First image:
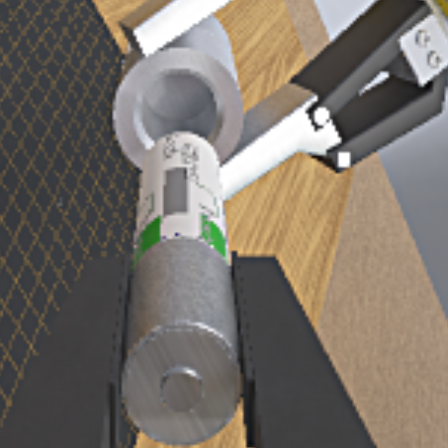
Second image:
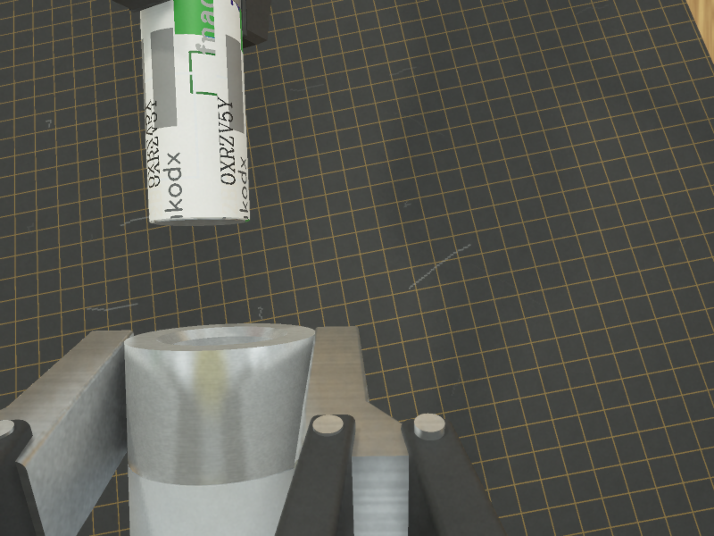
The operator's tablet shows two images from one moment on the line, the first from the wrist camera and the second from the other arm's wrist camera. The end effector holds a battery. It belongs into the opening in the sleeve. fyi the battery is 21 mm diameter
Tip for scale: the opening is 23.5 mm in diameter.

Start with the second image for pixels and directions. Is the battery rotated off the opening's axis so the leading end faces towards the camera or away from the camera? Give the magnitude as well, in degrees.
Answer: 1 degree towards
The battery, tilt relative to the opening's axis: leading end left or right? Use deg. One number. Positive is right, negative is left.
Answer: 1
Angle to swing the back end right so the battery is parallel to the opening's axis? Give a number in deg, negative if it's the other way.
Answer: 1
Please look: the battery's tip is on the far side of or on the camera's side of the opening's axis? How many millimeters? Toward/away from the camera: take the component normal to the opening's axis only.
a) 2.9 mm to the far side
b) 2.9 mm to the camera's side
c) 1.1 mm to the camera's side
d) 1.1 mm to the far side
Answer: a
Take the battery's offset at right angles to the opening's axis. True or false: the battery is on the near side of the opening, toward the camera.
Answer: False
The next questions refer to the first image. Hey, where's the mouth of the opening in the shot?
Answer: (178, 114)
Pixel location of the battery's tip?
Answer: (181, 171)
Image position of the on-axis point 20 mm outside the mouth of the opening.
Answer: (178, 144)
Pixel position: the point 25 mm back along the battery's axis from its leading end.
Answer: (181, 227)
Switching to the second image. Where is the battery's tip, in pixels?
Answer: (200, 222)
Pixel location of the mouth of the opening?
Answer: (223, 334)
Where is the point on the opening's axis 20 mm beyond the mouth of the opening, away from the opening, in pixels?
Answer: (221, 241)
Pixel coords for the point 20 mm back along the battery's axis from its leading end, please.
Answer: (196, 130)
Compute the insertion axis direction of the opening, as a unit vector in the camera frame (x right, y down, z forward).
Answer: [0.02, 1.00, 0.03]
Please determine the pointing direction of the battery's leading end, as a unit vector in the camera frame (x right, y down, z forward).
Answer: [0.04, 1.00, 0.01]
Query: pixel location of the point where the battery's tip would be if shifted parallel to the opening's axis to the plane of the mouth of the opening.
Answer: (203, 334)
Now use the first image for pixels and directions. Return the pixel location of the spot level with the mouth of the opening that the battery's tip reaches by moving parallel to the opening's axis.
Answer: (180, 131)
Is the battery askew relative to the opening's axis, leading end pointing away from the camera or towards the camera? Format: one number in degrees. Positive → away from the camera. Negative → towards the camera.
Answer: -1
